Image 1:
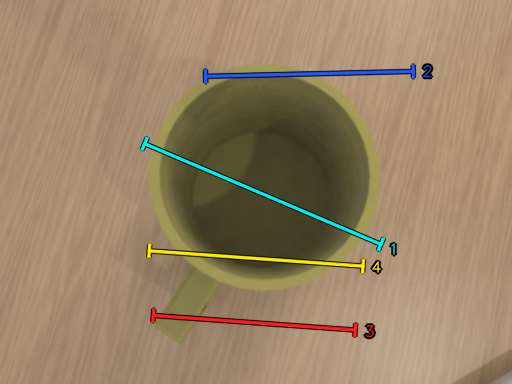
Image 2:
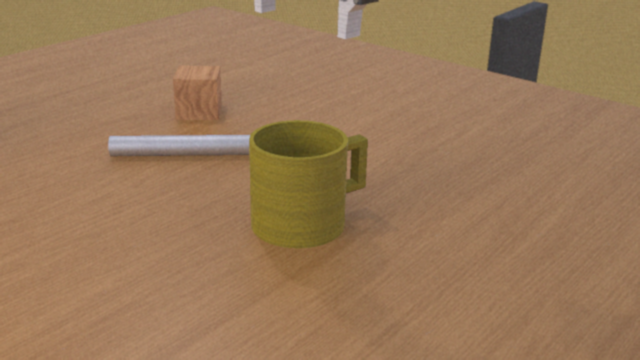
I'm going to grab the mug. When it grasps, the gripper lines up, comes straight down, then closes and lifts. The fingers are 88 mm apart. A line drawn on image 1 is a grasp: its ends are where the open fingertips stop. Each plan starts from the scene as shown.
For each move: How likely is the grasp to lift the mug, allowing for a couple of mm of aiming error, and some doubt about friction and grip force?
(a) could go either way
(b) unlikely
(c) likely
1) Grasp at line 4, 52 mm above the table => c
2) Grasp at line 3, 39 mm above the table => c
